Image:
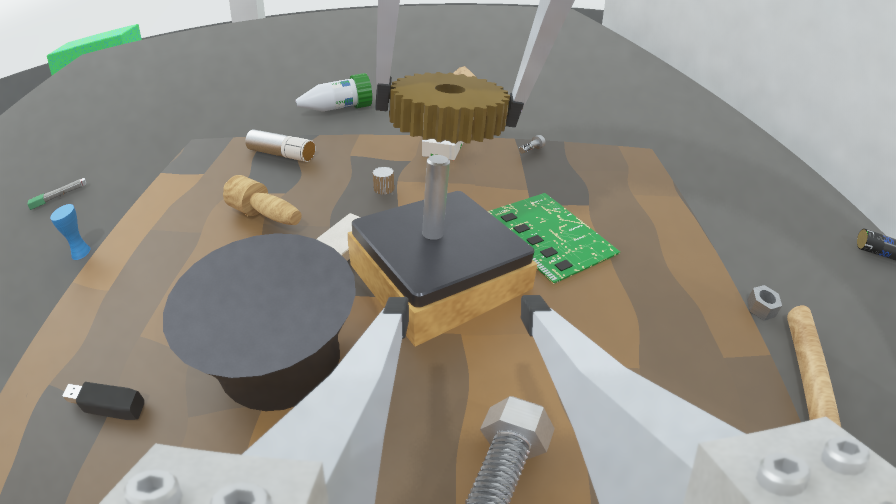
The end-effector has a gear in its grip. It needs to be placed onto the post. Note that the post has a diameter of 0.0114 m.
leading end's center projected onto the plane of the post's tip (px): x=444, y=157
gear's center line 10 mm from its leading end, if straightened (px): x=449, y=99
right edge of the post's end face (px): x=448, y=159
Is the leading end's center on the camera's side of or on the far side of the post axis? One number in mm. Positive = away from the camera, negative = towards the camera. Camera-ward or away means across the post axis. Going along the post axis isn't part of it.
2
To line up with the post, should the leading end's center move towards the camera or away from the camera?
towards
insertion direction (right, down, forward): [-0.08, 0.80, 0.60]
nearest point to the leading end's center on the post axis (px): x=441, y=121
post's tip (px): x=438, y=159
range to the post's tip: 23.8 cm
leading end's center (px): x=447, y=119
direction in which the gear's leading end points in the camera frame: [-0.08, 0.80, 0.60]
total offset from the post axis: 4 mm
